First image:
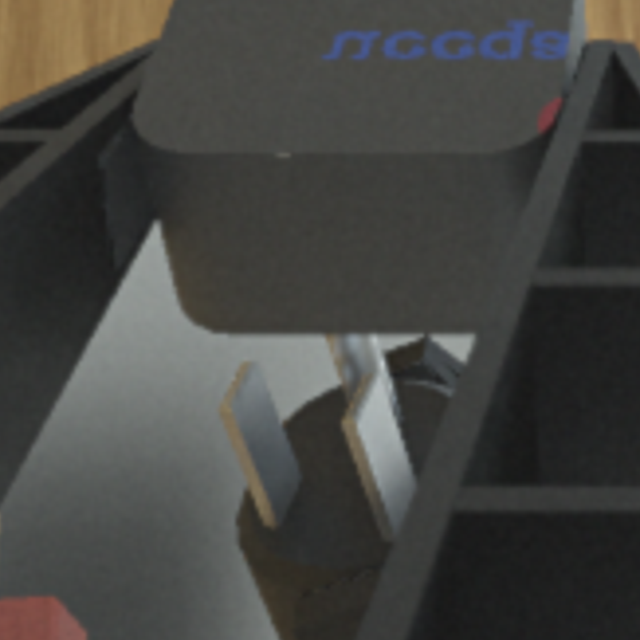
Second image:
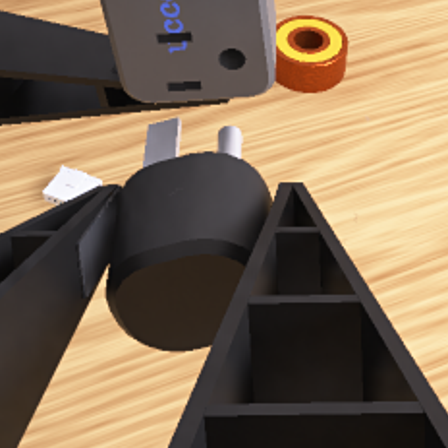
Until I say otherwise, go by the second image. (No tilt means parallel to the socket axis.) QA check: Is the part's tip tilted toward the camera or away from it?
The tip is tilted 6° away from the camera.
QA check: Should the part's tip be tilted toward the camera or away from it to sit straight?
The tip should be tilted 6° toward the camera.
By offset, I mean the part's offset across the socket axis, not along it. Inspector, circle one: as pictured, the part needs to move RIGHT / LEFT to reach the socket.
Left
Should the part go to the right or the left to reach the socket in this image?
The left
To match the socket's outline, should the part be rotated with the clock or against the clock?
with
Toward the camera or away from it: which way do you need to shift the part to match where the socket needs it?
Toward
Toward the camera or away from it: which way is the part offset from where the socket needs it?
Away
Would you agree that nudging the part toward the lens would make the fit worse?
No
